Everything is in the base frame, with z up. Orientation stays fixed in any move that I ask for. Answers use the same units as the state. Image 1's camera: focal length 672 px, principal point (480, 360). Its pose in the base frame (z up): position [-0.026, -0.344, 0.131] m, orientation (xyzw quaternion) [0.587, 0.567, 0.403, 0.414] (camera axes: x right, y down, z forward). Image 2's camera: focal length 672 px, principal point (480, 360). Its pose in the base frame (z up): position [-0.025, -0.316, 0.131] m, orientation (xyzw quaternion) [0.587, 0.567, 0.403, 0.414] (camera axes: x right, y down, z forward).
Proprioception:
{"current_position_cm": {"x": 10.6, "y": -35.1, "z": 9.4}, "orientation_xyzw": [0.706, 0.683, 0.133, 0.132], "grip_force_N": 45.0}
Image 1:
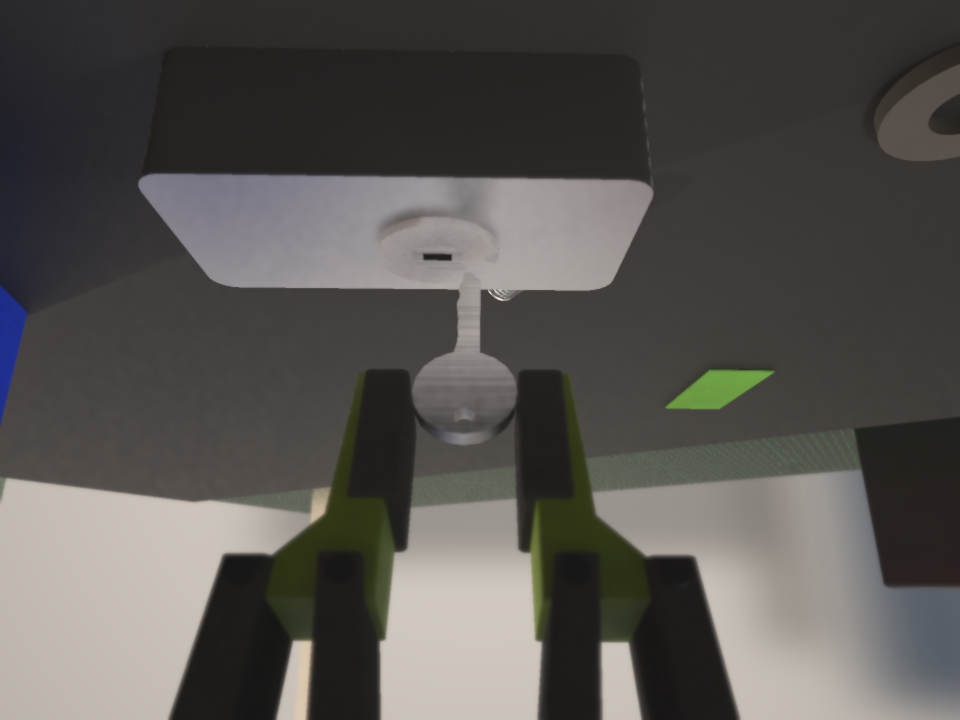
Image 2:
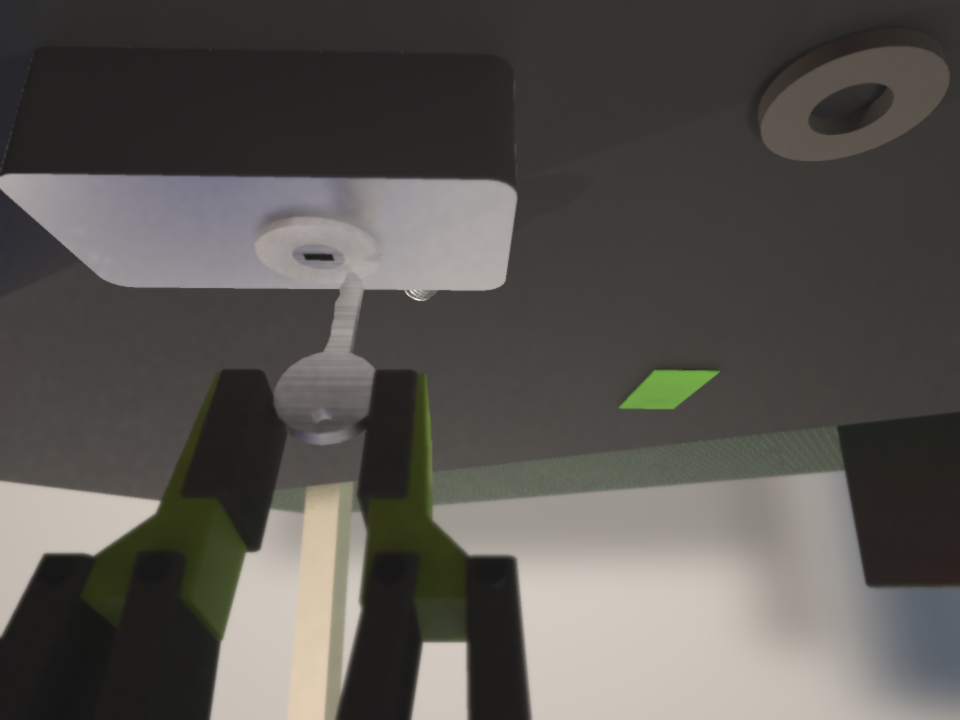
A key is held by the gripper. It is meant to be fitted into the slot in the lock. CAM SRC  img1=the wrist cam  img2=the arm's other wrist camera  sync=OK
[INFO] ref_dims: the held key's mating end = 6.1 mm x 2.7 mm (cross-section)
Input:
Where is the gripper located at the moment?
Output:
{"x": 10.6, "y": -35.1, "z": 9.4}
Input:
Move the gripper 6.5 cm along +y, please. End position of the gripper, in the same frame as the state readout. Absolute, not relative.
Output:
{"x": 10.6, "y": -28.6, "z": 9.4}
